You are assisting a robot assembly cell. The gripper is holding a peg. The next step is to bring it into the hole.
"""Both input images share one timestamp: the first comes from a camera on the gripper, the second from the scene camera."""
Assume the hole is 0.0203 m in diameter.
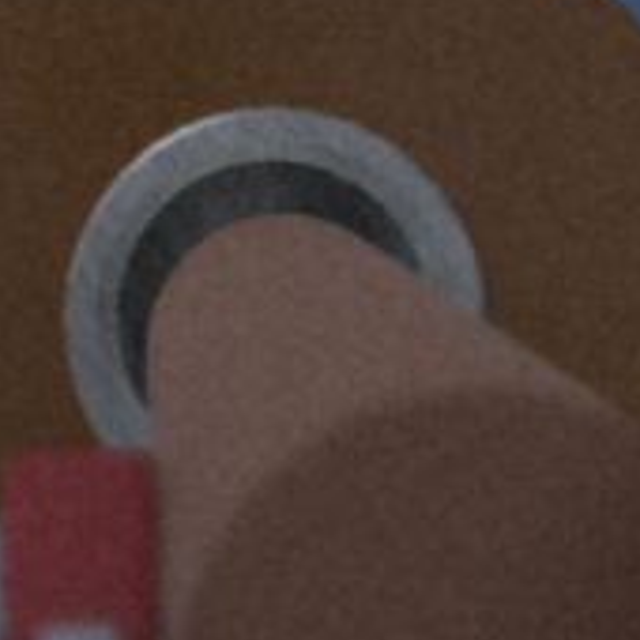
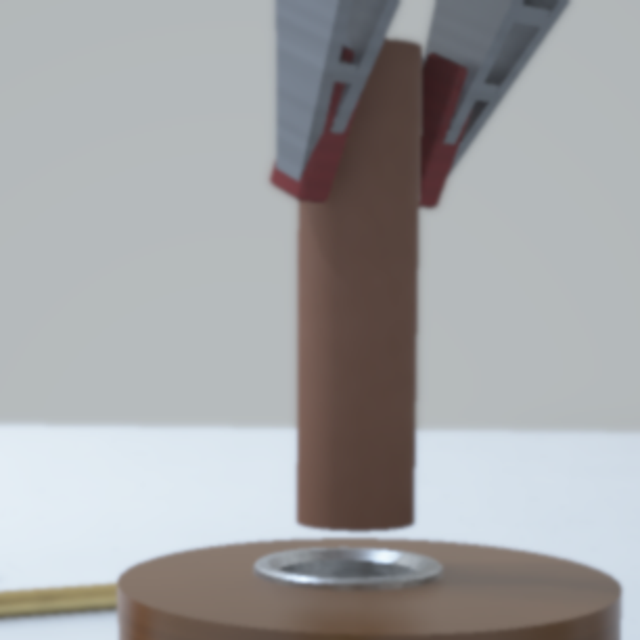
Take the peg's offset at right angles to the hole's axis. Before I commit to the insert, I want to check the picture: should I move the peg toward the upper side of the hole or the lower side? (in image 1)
Move it toward the upper side in the picture.
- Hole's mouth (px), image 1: (275, 320)
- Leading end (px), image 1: (285, 355)
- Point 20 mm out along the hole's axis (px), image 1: (304, 368)
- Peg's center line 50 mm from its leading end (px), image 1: (405, 565)
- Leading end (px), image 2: (355, 522)
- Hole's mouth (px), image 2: (348, 562)
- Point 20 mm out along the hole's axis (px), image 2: (349, 424)
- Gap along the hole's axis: 0.60 cm
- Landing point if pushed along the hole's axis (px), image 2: (354, 564)
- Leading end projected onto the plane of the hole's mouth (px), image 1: (277, 341)

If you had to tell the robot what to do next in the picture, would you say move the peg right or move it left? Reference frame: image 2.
I'd say move it left.

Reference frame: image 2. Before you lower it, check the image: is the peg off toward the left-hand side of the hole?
No
